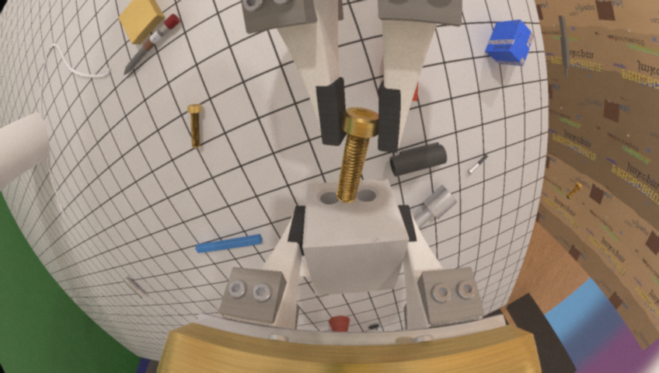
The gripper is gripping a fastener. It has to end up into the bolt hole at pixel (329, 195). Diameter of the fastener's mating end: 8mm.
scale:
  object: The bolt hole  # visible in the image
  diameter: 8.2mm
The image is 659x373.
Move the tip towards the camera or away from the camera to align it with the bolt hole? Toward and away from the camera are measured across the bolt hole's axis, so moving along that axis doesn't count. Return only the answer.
Away

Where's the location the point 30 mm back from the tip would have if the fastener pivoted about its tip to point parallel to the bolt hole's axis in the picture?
(343, 125)

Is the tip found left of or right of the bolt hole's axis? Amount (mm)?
Right, 6 mm

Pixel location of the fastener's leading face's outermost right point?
(355, 197)

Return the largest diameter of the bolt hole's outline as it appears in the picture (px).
20 px

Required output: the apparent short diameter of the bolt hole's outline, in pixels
13 px

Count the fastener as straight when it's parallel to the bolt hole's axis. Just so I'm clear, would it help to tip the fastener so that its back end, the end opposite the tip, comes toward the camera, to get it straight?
No

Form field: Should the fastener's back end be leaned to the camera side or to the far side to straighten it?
The back end should be leaned 2° to the far side.

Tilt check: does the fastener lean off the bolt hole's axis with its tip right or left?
Left

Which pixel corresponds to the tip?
(345, 196)

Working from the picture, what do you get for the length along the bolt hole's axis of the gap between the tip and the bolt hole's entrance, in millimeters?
1 mm
